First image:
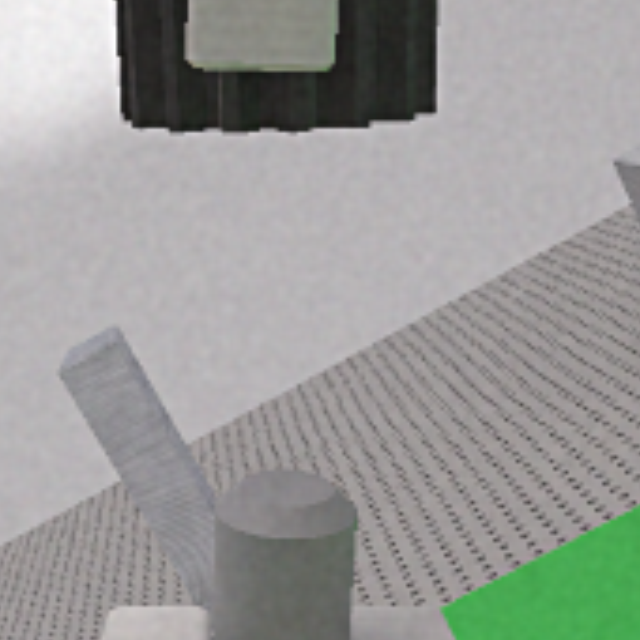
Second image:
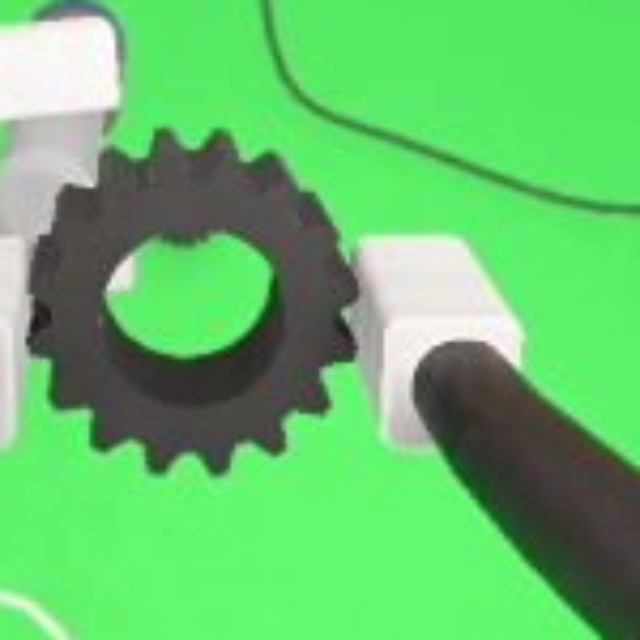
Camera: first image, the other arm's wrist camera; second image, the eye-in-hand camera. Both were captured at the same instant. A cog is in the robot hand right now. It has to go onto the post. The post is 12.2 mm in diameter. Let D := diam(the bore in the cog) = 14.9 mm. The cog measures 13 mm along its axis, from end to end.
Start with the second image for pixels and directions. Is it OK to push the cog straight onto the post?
No. Swing the cog's rear end 4 degrees farther from the camera, pivoting on its leading end. Move the cog 14.7 mm left and 3.5 mm farther from the camera. Then slide it straight on.
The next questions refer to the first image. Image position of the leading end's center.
(278, 114)
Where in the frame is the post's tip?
(287, 487)
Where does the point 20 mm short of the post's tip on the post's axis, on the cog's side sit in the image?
(297, 252)
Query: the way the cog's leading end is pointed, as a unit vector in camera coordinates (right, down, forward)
[0.04, 0.93, 0.37]
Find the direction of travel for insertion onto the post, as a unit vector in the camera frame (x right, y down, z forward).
[-0.02, 0.92, 0.38]
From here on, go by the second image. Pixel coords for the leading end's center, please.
(186, 275)
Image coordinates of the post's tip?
(38, 207)
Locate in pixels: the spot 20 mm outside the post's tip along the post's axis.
(25, 269)
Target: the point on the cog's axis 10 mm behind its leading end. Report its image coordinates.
(192, 308)
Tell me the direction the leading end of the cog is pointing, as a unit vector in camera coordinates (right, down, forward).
[-0.05, -0.15, 0.99]
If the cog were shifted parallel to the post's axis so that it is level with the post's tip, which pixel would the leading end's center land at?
(178, 185)
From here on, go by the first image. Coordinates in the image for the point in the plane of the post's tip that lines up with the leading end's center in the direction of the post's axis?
(267, 426)
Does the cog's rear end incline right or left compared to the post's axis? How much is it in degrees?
Left, 4 degrees
